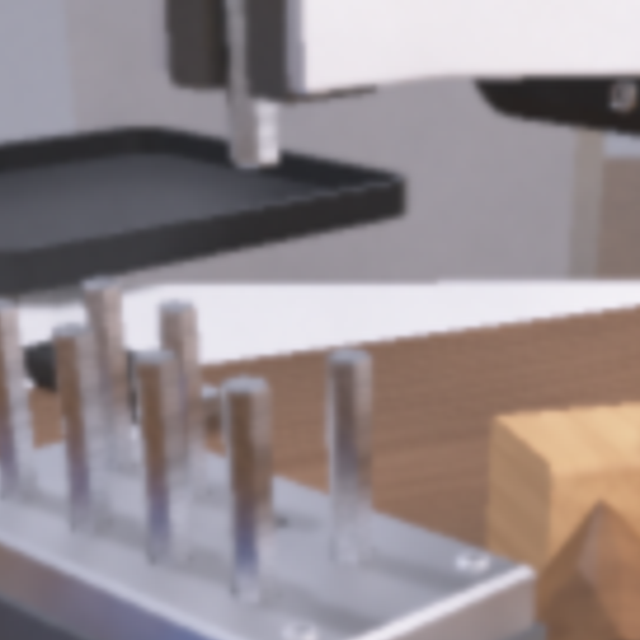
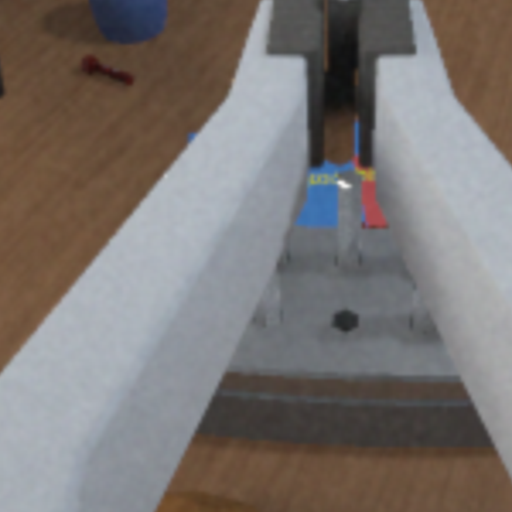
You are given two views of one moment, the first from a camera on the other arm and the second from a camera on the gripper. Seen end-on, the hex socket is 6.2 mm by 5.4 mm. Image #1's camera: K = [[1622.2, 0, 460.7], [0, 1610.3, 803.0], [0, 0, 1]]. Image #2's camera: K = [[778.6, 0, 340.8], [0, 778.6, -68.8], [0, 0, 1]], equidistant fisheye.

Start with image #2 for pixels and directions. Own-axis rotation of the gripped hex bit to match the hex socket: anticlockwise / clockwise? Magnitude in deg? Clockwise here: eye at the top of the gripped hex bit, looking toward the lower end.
Unclear from this view: somewhere between 9° clockwise and 25° anticlockwise. I'd look again from closer, or from another side.

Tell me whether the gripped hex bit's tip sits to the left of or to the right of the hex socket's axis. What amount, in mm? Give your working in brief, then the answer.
Lower end at [339, 156], hex socket at [345, 320]
Gap along the axis ≈ 44.9 mm
Pushed straight in, it lands at [339, 316]
Its miss has a component of 6.2 px to the left
Scale that way ≈ 5.01 px/mm
Offset = 6.2 / 5.01 = 1.2 mm
Answer: left, 1.2 mm

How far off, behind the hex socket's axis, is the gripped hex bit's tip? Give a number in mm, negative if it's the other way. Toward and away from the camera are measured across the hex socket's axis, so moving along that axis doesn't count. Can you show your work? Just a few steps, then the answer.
Image #2: lower end at [339, 156], hex socket at [345, 320]
Image #1: lower end at [254, 162], hex socket at [266, 522]
Let g be the gap along the axis, d the offset away from image #2's camera, and s the offset to the right in image #2
s ≈ -1.2 mm
In image #2 it looks 26.8 mm out along the axis: 0.58 g + 0.82 d + 0.01 s = 26.8
In image #1 it looks 41.2 mm out along the axis: 0.93 g - 0.26 d + 0.26 s = 41.2
Solving: g = 44.9 mm, d = 0.9 mm
Answer: 0.9
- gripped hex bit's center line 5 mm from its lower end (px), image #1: [251, 115]
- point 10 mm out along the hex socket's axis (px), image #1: [264, 449]
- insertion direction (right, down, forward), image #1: [-0.03, 0.85, 0.52]
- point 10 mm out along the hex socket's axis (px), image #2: [345, 291]
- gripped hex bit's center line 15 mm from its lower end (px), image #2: [340, 83]
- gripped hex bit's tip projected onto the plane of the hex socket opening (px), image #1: [268, 527]

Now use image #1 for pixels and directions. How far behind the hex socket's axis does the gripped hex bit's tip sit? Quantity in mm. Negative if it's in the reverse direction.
-1.6

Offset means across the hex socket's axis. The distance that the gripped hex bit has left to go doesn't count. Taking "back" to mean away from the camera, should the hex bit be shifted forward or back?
back
